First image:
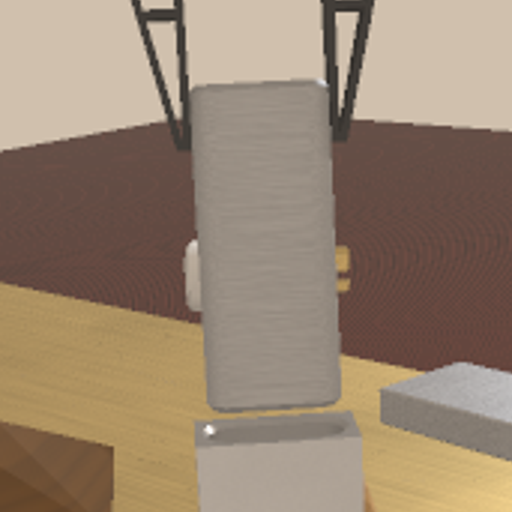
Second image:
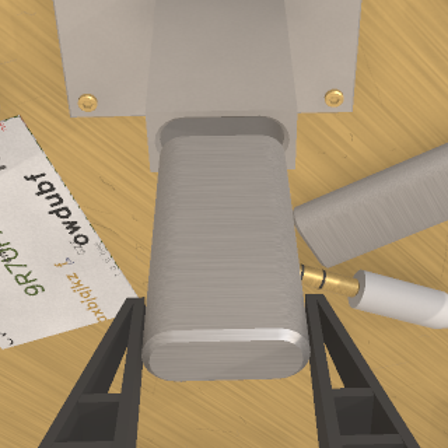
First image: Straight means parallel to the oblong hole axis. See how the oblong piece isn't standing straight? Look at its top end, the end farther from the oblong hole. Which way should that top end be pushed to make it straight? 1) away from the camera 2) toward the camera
2
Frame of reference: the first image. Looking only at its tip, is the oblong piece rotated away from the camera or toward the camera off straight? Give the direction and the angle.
Toward the camera, 7°
